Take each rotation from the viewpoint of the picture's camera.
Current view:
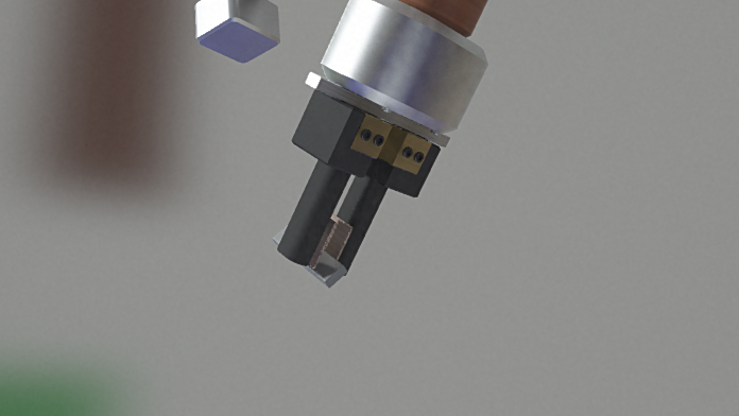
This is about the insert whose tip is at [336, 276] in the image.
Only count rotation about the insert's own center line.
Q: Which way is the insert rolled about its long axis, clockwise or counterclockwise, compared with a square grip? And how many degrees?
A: Clockwise, 31°
